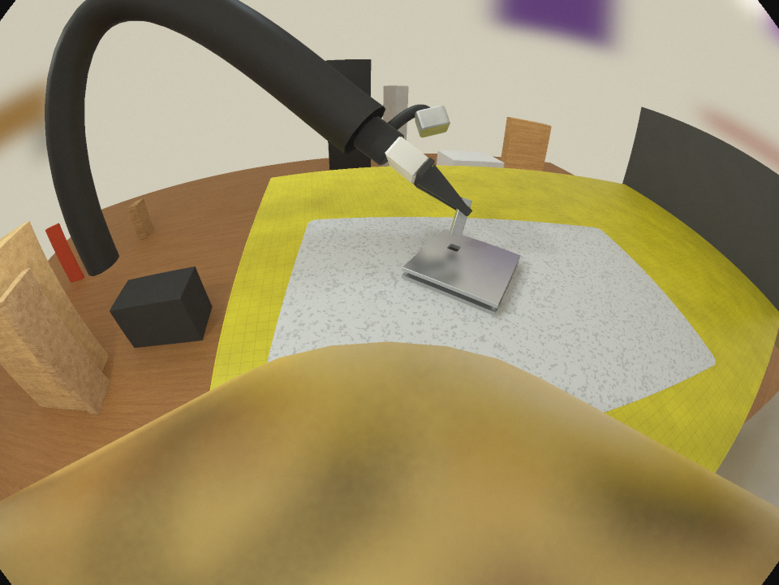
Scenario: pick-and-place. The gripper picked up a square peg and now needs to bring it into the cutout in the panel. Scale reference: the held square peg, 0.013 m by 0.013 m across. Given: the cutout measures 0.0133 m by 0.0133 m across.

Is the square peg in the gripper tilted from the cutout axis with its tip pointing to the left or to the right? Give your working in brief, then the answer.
Tip at [454, 236]
30 mm back along its center line: [462, 210]
If it were straight, that would be at [458, 212]
The difference has a component of 3.9 px to the right
At about 0.9 px/mm, that's 3.9 / 0.9 = 4.3 mm
Its top leans asin(4.3 / 30) = 8° that way, so its tip points to the left
=> left

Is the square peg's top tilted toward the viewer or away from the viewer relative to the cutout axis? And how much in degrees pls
away, 26°
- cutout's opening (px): [454, 247]
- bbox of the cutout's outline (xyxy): [446, 243, 461, 251]
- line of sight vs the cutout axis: 60°
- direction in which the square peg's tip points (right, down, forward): [-0.27, 0.92, 0.28]
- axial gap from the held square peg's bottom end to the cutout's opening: 13.9 mm
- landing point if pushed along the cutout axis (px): [452, 246]
